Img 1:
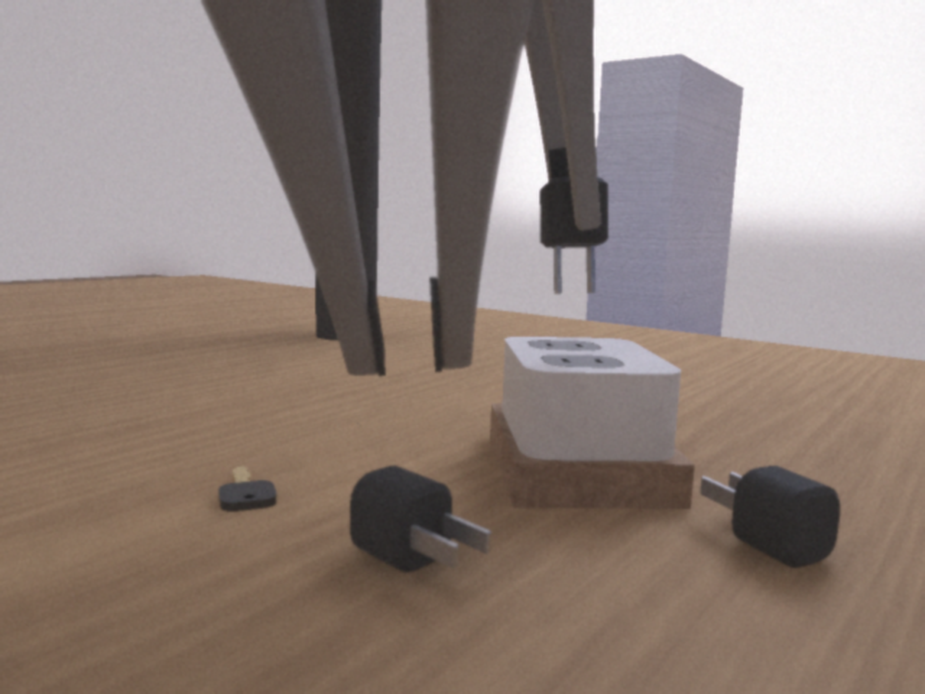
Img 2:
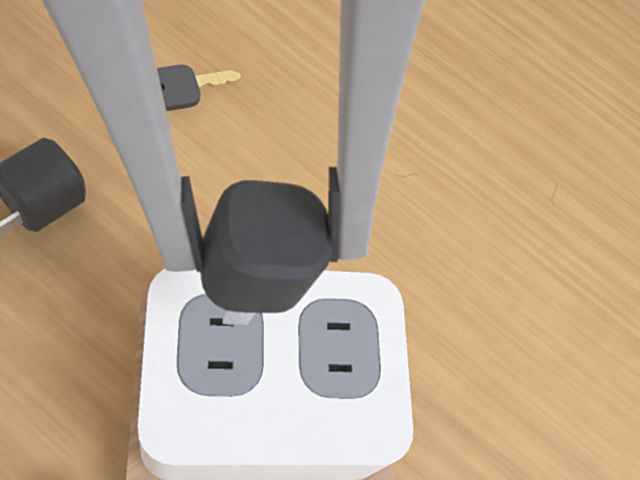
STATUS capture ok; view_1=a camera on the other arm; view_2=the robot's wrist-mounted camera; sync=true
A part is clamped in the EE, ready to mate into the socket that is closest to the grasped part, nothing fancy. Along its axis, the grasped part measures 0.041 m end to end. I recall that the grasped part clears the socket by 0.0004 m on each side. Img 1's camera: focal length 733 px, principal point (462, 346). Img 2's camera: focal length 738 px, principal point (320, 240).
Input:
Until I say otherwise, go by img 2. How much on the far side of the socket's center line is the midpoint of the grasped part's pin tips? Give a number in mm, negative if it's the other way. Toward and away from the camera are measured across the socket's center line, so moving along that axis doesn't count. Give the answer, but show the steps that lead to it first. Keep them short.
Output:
Img 2: leading end at (233, 298), socket at (221, 343)
Img 1: leading end at (574, 293), socket at (582, 360)
Let g be the gap along the axis, d the offset away from img 2's camera, and s the offset to the right in img 2
s ≈ 0.2 mm
In img 2 it looks 11.7 mm out along the axis: 0.3 g + 0.95 d = 11.7
In img 1 it looks 24.9 mm out along the axis: 0.98 g + 0.19 s = 24.9
Solving: g = 25.4 mm, d = 4.3 mm
Answer: 4.3
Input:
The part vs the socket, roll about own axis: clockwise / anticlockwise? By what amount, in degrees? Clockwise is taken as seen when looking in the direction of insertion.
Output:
anticlockwise, 3°
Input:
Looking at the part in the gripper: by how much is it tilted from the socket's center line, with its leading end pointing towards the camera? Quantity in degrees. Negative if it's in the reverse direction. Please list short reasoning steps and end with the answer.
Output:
Leading end at (233, 298)
30 mm back along its center line: (264, 247)
If it were straight, that would be at (246, 251)
The difference has a component of 8.8 px further from the camera
At about 4.08 px/mm, that's 8.8 / 4.08 = 2.2 mm
Its rear end leans asin(2.2 / 30) = 4° that way, so its leading end points nearer to the camera
Answer: 4
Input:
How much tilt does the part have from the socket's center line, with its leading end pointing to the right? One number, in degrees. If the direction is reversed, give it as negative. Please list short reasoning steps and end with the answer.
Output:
Leading end at (233, 298)
30 mm back along its center line: (264, 247)
If it were straight, that would be at (246, 251)
The difference has a component of 16.5 px to the right
At about 4.51 px/mm, that's 16.5 / 4.51 = 3.7 mm
Its rear end leans asin(3.7 / 30) = 7° that way, so its leading end points to the left
Answer: -7
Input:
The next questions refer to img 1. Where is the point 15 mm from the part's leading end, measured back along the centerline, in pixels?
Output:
(573, 253)
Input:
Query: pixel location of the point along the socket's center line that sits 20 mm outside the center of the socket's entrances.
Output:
(585, 308)
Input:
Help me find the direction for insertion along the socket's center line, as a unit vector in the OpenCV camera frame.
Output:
[-0.03, 0.98, 0.17]
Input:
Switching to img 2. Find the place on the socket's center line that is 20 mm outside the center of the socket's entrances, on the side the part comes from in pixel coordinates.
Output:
(227, 320)
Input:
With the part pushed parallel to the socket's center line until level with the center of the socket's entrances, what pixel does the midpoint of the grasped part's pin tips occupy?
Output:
(225, 329)
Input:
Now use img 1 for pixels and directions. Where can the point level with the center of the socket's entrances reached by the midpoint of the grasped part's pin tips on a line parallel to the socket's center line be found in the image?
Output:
(570, 360)
